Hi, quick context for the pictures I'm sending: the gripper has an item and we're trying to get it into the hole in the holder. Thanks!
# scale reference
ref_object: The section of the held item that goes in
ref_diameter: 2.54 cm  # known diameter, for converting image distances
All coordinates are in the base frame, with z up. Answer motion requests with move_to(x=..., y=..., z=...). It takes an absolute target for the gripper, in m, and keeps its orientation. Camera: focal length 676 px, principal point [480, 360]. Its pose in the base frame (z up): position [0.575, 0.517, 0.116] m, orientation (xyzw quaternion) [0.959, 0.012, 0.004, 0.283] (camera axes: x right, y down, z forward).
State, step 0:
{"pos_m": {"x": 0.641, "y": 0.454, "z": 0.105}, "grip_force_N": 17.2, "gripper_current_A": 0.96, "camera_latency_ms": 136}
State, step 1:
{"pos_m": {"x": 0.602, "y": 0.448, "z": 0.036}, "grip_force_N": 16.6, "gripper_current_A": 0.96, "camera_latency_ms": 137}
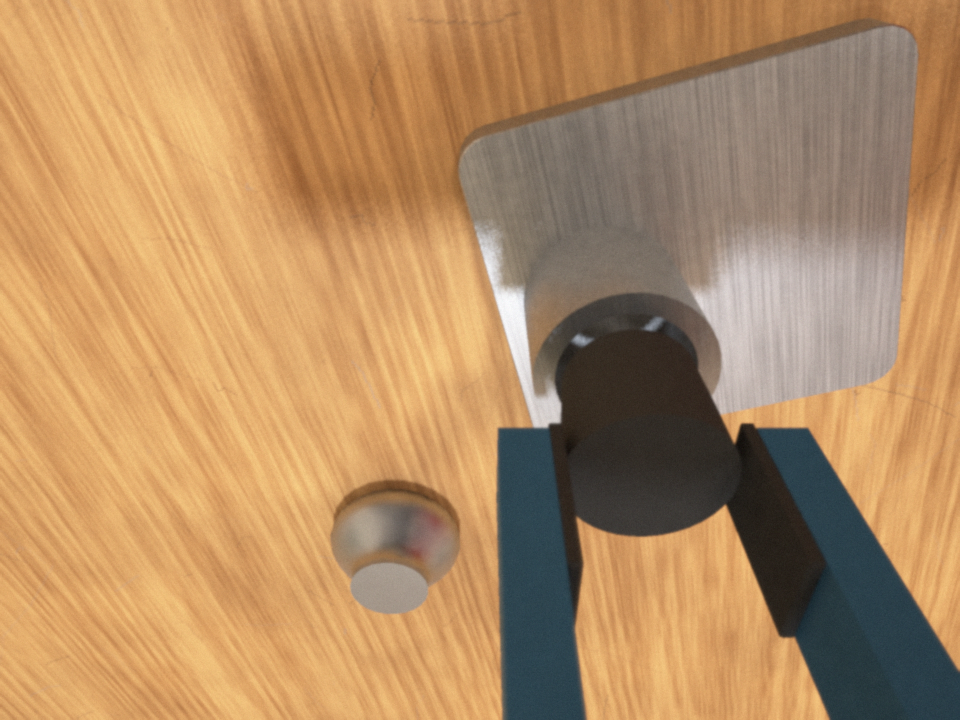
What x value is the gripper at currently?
0.602
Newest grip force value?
16.6 N
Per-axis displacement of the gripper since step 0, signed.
{"x": -0.039, "y": -0.006, "z": -0.069}
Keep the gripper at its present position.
move_to(x=0.602, y=0.448, z=0.036)
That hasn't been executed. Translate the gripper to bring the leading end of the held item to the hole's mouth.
move_to(x=0.602, y=0.448, z=0.034)
